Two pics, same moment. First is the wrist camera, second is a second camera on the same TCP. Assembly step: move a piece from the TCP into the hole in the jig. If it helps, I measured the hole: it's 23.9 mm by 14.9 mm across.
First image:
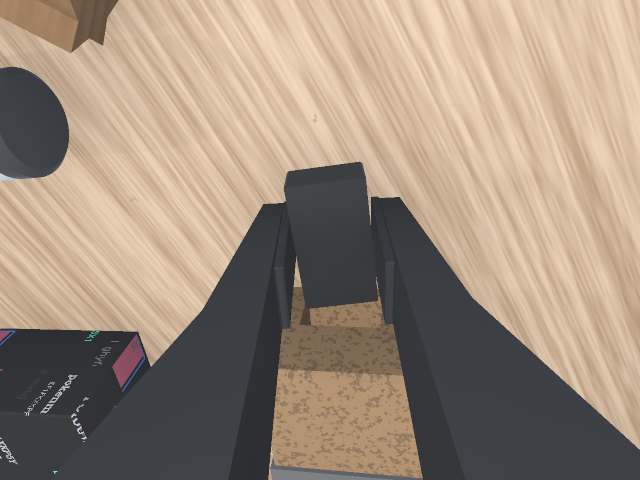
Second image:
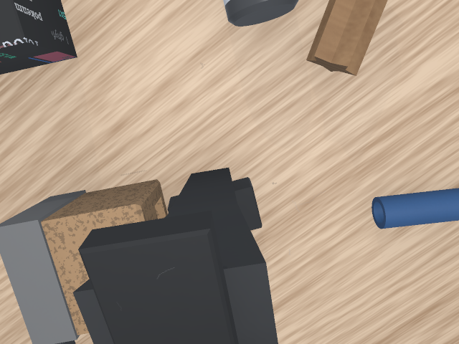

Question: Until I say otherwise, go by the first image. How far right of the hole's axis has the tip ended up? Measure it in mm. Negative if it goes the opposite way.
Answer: +0.2

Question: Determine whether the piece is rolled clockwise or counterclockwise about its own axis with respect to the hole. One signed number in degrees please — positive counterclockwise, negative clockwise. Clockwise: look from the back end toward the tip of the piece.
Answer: +9

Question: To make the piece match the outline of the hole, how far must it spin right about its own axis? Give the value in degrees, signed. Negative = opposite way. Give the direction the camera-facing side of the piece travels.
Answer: -9

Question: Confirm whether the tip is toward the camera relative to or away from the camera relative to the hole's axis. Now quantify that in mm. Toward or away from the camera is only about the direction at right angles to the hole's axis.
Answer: away, 0.9 mm

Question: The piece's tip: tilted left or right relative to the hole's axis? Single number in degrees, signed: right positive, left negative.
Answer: +4
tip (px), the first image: (341, 294)
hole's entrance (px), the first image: (342, 310)
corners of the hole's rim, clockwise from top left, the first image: (307, 295), (382, 297), (380, 327), (299, 324)
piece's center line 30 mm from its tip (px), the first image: (328, 203)
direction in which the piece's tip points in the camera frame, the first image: [0.14, 0.88, 0.45]
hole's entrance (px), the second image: (163, 225)
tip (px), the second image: (175, 222)
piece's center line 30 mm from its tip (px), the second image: (237, 206)
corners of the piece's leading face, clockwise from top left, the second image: (169, 199), (182, 234), (180, 246), (167, 209)
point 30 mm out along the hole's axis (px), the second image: (227, 213)
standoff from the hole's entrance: 5.2 mm
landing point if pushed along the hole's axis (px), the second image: (164, 224)
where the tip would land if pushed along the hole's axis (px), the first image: (342, 308)
